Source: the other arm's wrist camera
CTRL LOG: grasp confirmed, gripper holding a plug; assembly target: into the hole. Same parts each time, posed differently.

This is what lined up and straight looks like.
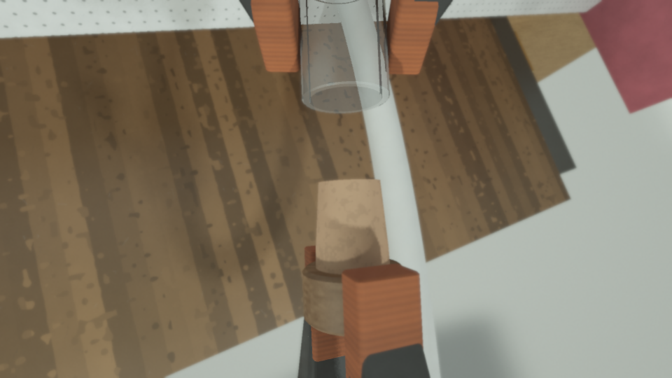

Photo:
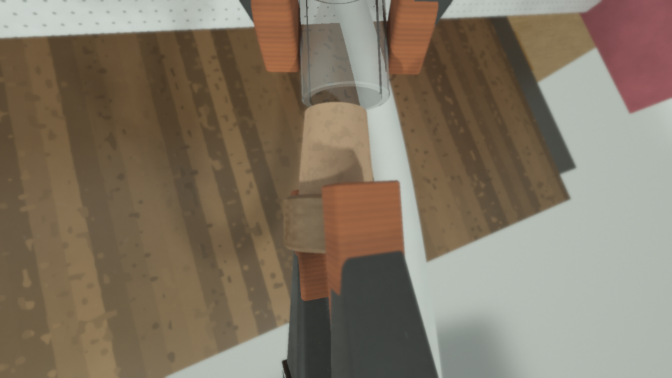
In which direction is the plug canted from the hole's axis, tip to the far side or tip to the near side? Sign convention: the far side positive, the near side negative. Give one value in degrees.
+2.1
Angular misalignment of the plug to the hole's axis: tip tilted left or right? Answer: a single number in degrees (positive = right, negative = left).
+2.1
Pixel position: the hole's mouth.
(345, 100)

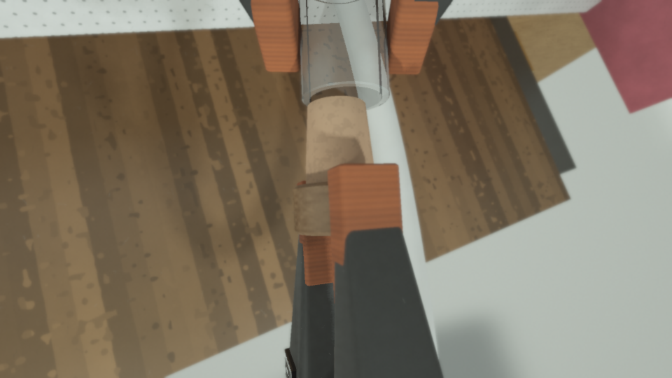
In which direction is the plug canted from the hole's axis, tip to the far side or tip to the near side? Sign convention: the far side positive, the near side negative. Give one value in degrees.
+0.6
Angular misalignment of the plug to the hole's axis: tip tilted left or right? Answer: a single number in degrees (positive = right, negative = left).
-0.8
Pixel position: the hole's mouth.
(345, 100)
